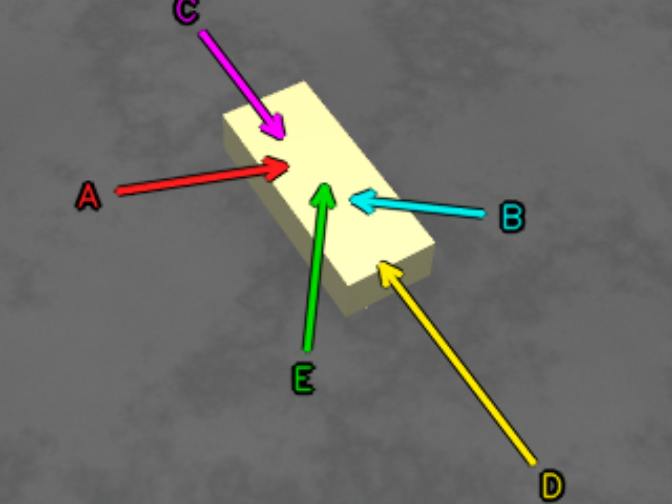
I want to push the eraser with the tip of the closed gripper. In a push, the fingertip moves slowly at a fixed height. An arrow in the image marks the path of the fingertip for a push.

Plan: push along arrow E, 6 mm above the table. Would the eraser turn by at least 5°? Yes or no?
Yes
